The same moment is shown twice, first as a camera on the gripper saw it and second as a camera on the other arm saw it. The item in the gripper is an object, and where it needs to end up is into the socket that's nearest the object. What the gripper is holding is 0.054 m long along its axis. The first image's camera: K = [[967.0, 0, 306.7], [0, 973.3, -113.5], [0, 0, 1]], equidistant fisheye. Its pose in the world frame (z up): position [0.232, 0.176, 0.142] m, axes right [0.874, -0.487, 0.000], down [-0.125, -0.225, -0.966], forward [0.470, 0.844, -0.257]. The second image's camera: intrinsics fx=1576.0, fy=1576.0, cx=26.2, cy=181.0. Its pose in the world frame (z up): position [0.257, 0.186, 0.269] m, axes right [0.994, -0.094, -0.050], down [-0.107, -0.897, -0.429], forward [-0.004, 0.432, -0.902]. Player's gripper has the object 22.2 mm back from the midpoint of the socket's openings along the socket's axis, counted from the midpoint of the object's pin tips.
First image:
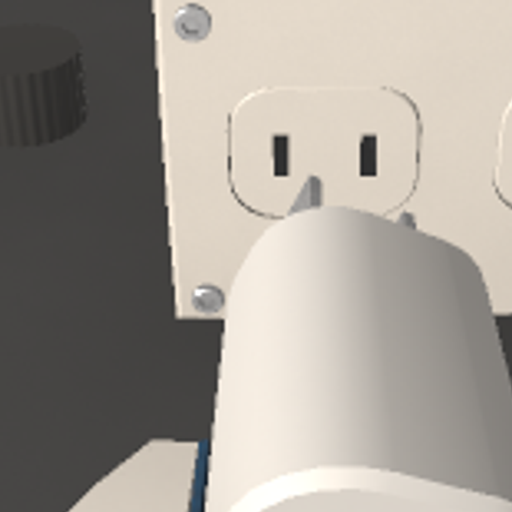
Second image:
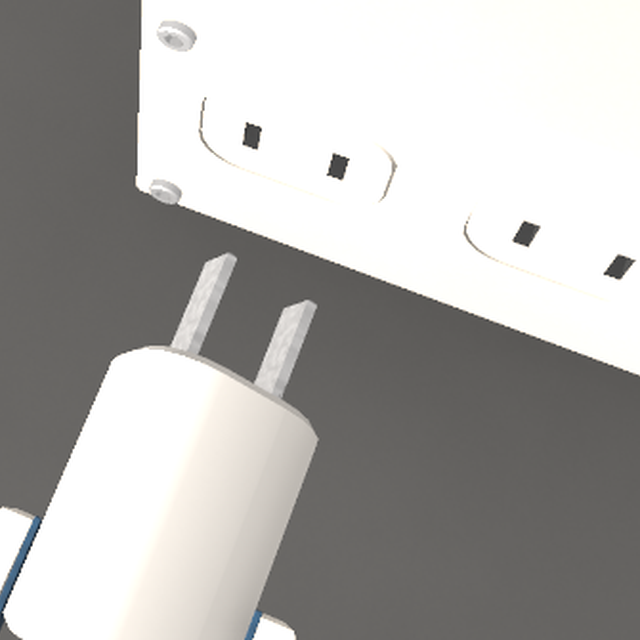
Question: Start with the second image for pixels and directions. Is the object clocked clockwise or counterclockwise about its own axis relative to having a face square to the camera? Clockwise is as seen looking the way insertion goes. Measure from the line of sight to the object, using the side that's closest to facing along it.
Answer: Clockwise
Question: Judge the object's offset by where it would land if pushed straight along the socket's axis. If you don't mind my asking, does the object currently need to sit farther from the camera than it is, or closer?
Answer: farther
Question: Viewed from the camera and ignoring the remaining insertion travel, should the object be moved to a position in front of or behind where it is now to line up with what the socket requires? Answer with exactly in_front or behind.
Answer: behind
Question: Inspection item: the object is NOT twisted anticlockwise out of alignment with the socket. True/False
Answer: True
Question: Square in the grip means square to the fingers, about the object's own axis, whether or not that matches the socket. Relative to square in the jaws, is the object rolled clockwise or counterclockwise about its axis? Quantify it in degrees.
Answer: 25° clockwise
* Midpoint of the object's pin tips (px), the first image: (351,212)
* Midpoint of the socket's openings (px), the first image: (324,155)
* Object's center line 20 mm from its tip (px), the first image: (358,316)
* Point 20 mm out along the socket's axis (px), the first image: (327,234)
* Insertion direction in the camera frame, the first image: [0.00, -0.26, 0.97]
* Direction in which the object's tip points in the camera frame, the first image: [0.00, -0.26, 0.97]
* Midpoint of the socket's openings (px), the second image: (294,151)
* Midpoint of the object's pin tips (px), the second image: (262,281)
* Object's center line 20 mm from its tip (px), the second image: (207,416)
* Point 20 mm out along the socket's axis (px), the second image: (244,273)
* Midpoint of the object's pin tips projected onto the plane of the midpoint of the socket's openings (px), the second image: (317,142)
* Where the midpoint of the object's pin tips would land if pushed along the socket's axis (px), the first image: (344,126)
